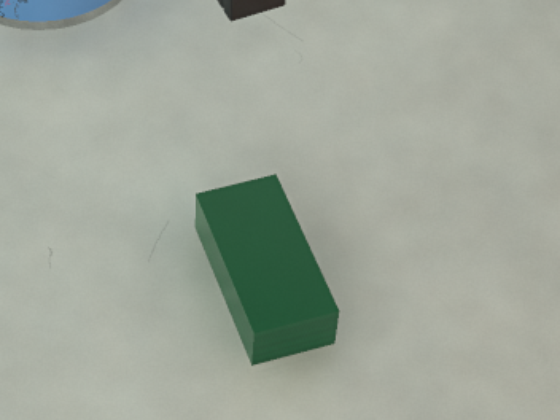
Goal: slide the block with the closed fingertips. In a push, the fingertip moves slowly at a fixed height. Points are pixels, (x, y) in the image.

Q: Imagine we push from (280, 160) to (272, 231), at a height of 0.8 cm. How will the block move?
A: It slides along with almost no turn.
